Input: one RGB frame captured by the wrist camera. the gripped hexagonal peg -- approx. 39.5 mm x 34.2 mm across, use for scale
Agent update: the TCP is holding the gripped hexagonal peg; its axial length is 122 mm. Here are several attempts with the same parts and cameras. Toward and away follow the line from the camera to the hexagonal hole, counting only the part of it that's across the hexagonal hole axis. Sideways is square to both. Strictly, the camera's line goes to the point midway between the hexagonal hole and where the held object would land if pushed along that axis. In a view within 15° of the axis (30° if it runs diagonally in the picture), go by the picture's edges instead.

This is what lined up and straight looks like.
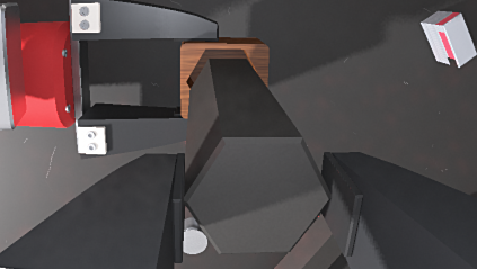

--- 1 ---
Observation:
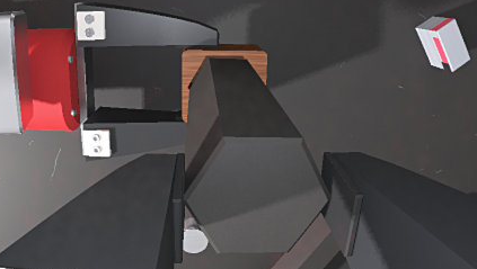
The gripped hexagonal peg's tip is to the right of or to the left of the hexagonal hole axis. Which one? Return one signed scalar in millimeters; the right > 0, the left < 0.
-1
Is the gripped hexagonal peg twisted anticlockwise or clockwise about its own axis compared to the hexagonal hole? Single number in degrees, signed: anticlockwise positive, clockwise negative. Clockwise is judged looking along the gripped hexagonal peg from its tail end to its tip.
-1
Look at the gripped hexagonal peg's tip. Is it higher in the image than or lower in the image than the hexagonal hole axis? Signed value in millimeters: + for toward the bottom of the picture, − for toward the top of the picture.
-5
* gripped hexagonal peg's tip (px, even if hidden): (226, 90)
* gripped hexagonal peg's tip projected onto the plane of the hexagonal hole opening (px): (223, 78)

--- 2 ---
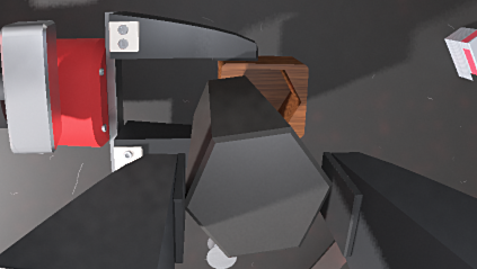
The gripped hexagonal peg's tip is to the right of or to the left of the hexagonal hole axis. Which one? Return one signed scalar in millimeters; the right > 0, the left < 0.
-19
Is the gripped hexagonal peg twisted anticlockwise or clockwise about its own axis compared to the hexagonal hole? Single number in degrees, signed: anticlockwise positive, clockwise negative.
8
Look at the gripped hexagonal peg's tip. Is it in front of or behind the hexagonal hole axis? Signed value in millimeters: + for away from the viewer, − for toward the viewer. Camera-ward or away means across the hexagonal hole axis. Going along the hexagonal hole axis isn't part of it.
-10
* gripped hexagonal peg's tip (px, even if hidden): (230, 108)
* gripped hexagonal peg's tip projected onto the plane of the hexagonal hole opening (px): (228, 101)

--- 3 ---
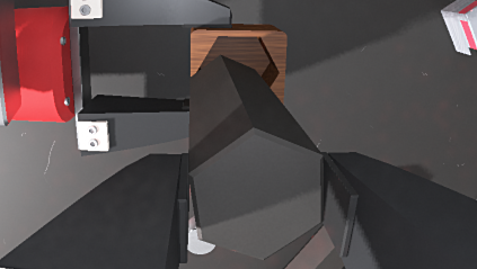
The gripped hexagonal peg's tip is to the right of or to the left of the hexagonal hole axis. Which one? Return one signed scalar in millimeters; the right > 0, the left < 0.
-7
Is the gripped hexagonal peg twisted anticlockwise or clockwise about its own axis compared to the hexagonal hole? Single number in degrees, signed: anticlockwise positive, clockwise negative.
-23
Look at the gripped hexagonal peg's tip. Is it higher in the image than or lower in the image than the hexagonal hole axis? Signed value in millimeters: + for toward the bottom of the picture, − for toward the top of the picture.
10
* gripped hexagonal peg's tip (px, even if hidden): (224, 90)
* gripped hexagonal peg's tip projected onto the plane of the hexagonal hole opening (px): (224, 90)

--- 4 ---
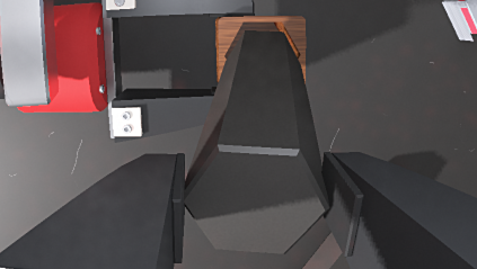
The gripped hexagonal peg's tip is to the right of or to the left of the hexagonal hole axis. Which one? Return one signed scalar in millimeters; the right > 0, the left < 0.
-3
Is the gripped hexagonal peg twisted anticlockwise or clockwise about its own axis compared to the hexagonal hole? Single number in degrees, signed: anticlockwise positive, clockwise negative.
-2
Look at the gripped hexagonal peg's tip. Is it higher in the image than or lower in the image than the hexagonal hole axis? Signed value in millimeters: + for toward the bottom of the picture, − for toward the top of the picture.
1
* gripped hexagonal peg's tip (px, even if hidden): (263, 62)
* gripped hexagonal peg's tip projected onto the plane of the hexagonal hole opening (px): (257, 57)

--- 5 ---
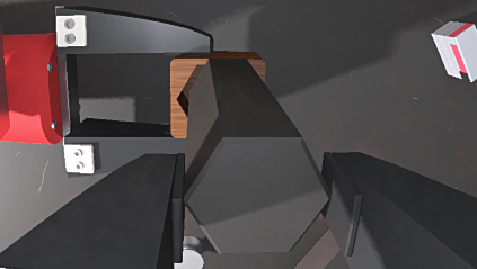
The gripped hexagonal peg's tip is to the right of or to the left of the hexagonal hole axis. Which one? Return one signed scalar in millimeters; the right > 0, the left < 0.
5
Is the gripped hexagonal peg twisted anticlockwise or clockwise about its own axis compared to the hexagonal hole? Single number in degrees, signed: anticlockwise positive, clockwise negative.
0
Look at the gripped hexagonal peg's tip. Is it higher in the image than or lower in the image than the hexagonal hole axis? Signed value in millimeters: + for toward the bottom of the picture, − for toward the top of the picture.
-6
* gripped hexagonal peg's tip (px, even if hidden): (226, 90)
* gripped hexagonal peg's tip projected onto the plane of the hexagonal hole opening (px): (226, 89)

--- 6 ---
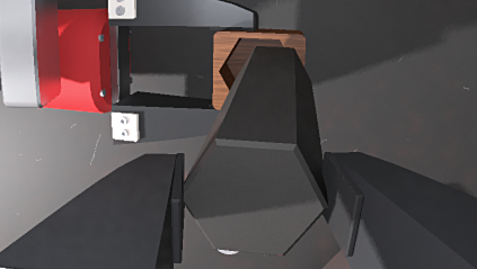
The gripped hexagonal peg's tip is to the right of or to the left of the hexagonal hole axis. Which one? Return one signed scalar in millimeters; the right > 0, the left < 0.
9
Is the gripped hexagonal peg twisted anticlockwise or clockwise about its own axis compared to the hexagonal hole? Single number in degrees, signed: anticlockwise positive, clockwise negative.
0
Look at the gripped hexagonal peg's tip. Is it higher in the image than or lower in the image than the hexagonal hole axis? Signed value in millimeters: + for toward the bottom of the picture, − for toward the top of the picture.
0
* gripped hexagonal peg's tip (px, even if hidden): (273, 78)
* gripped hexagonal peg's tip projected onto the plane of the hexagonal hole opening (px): (274, 74)

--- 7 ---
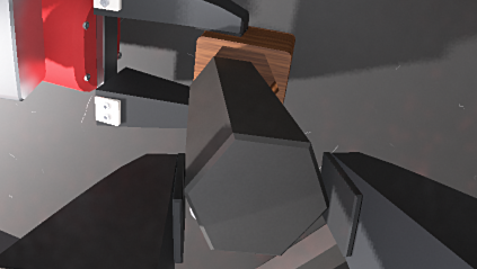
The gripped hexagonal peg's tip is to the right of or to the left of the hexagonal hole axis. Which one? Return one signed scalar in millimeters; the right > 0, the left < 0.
-4
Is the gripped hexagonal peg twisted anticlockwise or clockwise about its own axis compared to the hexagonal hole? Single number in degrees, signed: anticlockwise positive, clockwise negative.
-2
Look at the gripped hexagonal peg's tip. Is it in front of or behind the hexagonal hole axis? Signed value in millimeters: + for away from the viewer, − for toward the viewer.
4
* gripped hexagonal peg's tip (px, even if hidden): (226, 90)
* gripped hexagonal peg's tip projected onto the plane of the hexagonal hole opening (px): (229, 85)
